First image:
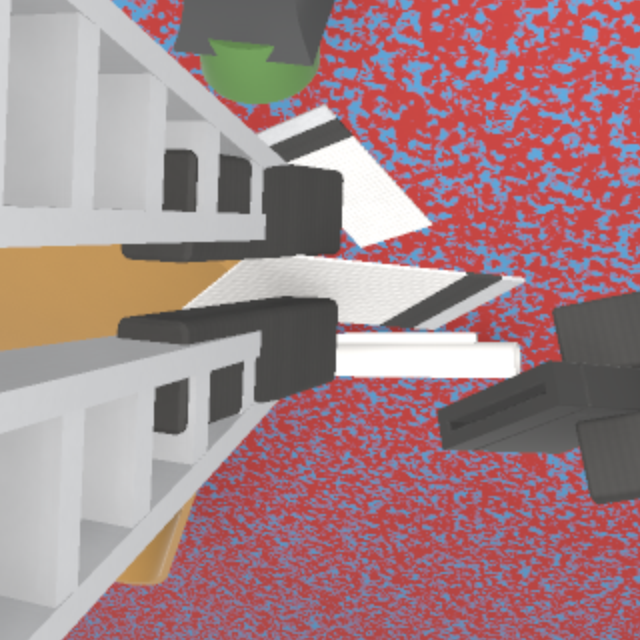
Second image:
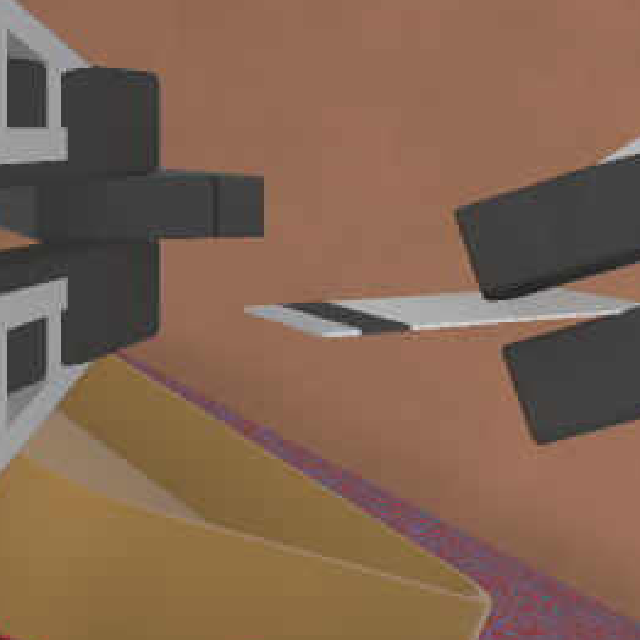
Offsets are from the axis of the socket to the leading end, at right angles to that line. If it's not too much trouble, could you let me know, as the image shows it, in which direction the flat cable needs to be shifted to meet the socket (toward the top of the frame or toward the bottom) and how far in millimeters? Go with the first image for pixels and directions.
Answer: Toward the bottom of the frame, 14 mm
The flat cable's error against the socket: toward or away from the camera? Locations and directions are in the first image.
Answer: Toward
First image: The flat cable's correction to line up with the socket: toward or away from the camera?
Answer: Away
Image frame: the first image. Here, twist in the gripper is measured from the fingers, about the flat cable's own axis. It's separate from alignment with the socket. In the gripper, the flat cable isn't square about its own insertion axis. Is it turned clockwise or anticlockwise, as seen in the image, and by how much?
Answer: anticlockwise, 25°
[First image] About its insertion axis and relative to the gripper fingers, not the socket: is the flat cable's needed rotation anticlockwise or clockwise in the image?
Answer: clockwise
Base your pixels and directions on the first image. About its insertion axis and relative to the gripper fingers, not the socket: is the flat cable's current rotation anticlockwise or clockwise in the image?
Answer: anticlockwise
